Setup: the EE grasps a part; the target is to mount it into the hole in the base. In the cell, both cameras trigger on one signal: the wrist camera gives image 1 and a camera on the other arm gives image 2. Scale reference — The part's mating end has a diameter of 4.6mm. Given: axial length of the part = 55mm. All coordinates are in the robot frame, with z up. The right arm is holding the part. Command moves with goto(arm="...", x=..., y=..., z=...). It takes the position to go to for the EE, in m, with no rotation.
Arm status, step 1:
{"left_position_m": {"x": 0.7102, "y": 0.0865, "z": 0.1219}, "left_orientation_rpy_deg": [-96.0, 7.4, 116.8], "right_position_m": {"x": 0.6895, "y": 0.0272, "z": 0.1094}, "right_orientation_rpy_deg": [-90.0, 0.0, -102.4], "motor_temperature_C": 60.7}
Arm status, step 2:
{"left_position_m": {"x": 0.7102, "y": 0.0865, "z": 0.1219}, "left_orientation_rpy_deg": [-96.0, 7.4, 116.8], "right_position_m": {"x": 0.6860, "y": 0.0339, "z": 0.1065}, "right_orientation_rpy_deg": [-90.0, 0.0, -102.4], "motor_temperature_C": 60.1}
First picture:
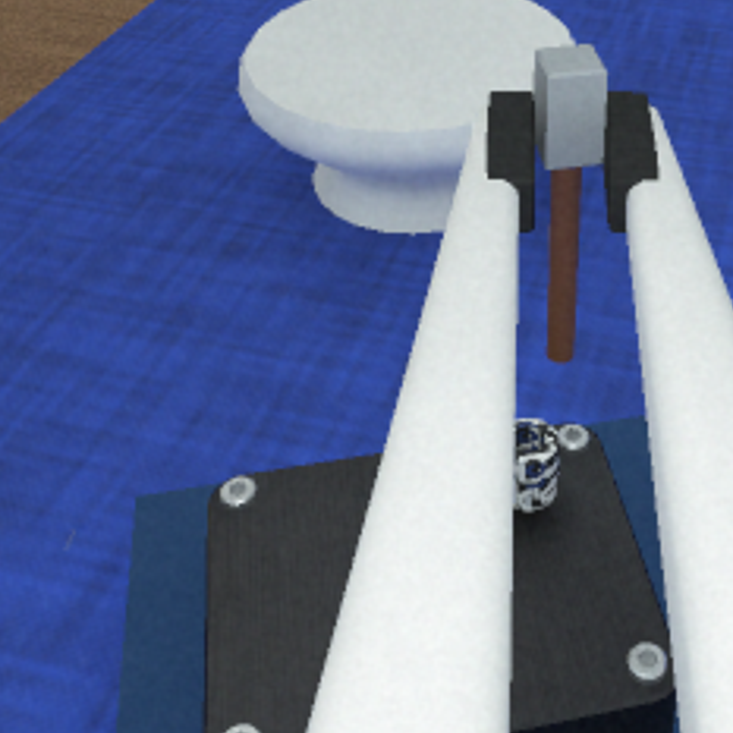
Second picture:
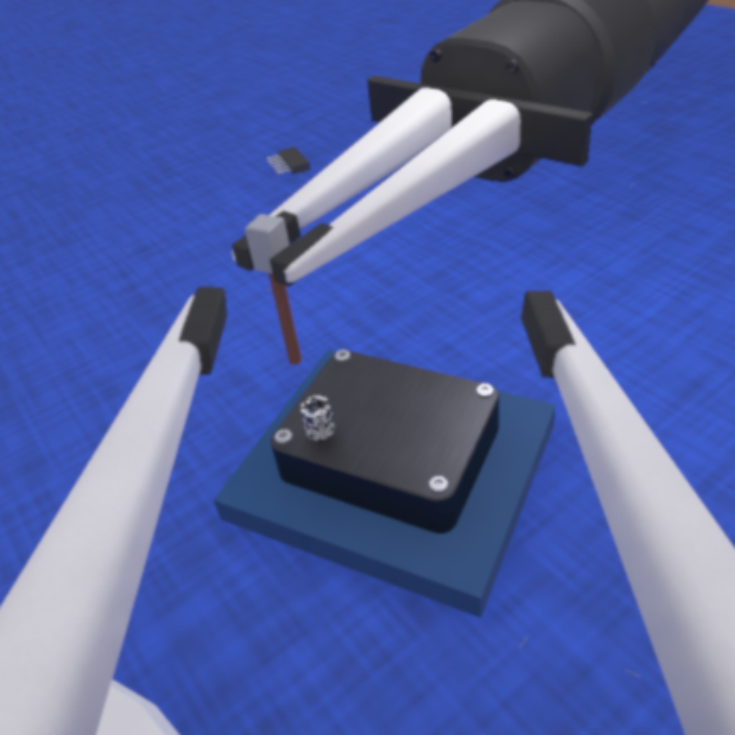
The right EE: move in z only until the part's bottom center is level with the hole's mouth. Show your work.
Now at {"x": 0.6860, "y": 0.0339, "z": 0.1065}
Move by {"x": 0.0000, "y": 0.0000, "z": -0.0194}
x: 0.6860 + 0.0000 = 0.6860
y: 0.0339 + 0.0000 = 0.0339
z: 0.1065 - 0.0194 = 0.0871
Final answer: goto(arm="right", x=0.6860, y=0.0339, z=0.0871)

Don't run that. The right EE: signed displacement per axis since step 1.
{"x": -0.0035, "y": 0.0067, "z": -0.0029}
